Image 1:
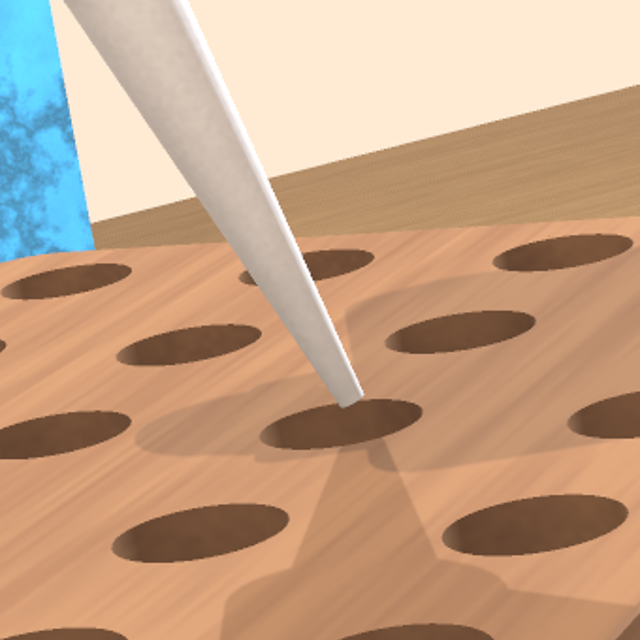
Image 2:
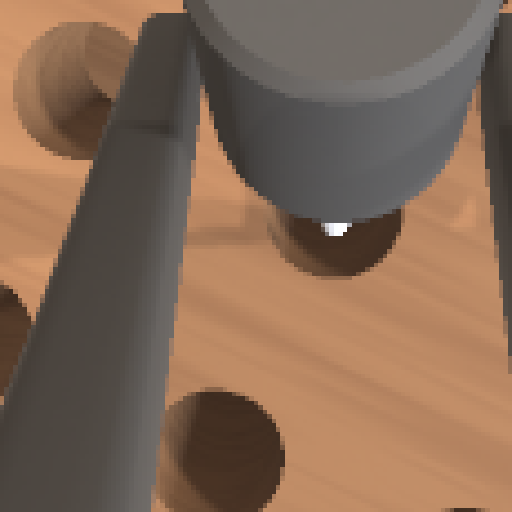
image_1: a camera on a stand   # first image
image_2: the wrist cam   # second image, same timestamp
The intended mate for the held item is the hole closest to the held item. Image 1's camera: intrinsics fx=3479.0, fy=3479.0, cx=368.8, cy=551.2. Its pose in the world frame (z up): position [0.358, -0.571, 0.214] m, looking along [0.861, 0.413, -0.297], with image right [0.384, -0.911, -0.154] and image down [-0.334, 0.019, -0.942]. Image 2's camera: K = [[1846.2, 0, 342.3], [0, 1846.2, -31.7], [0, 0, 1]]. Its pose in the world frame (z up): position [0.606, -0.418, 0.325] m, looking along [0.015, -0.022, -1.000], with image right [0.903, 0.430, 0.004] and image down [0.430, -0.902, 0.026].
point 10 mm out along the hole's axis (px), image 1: (322, 312)
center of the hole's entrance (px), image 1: (340, 423)
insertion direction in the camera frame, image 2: [0.00, -0.03, 1.00]
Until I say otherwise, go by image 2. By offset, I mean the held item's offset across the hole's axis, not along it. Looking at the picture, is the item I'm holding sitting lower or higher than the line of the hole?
lower
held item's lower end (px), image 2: (334, 225)
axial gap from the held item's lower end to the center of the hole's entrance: 1.9 mm
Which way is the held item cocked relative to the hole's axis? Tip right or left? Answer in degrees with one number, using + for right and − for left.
0
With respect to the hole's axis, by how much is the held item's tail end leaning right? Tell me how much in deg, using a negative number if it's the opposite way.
0
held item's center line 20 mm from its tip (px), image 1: (239, 199)
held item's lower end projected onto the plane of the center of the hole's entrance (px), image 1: (355, 421)
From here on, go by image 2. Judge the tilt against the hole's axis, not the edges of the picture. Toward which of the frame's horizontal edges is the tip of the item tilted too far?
Toward the bottom edge
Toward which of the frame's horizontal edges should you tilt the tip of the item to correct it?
Toward the top edge
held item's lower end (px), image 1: (352, 400)
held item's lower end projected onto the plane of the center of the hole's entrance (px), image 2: (334, 222)
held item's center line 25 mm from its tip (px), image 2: (336, 175)
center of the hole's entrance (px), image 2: (334, 209)
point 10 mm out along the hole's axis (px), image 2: (334, 225)
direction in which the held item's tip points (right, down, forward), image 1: [0.47, 0.84, 0.27]
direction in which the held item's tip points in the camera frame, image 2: [-0.01, 0.31, 0.95]
